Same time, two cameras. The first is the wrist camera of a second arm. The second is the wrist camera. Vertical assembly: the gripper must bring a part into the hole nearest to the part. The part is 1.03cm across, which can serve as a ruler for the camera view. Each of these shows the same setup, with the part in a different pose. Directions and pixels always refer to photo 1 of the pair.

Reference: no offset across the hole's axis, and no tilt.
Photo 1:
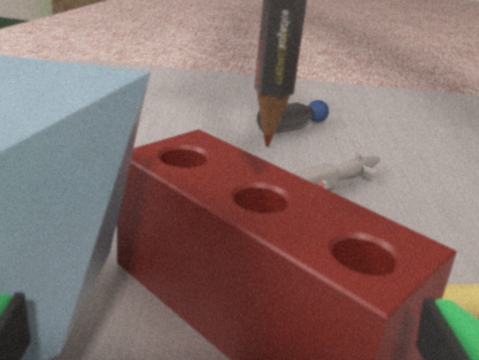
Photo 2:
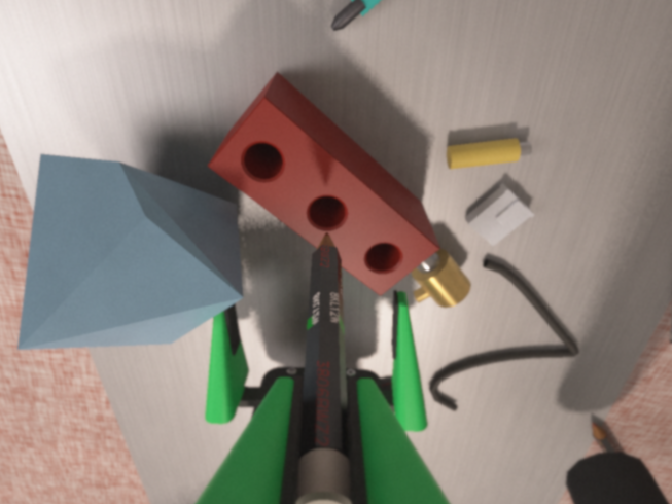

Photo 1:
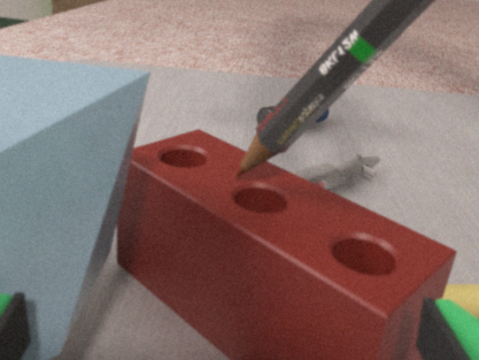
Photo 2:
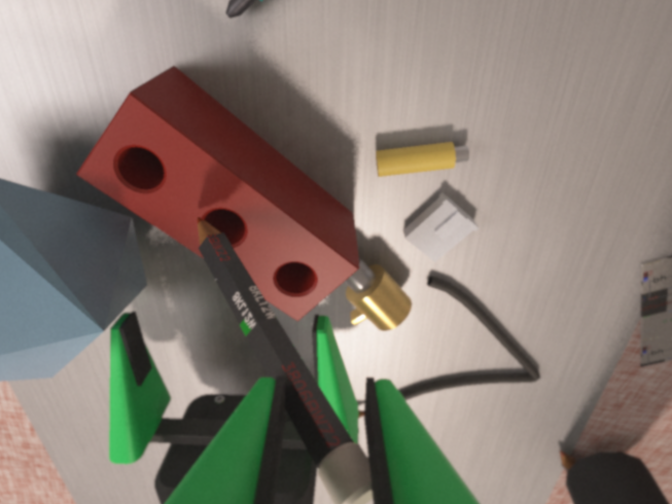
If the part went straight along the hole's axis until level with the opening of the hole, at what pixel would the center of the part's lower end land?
(236, 184)

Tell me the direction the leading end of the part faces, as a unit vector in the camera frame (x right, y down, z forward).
[-0.57, 0.65, 0.50]
